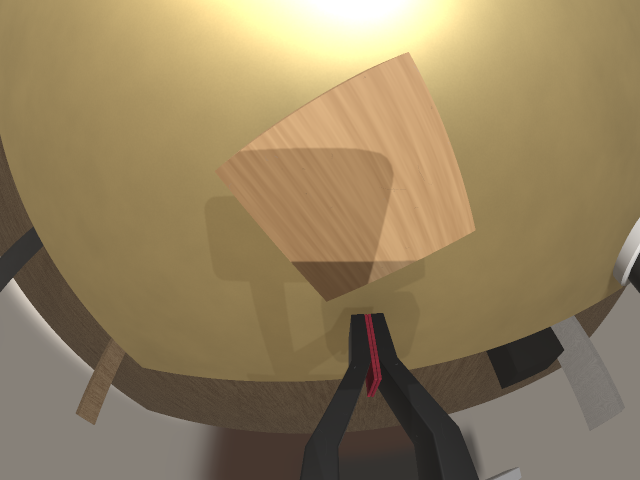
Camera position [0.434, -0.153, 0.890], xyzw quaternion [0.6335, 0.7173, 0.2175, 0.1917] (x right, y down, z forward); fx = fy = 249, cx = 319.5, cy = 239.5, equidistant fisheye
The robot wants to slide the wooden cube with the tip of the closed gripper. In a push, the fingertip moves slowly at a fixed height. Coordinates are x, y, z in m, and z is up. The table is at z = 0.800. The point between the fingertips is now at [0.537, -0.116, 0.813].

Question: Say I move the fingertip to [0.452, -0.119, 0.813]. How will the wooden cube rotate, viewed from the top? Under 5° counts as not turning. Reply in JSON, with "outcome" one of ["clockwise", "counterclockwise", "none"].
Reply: {"outcome": "counterclockwise"}
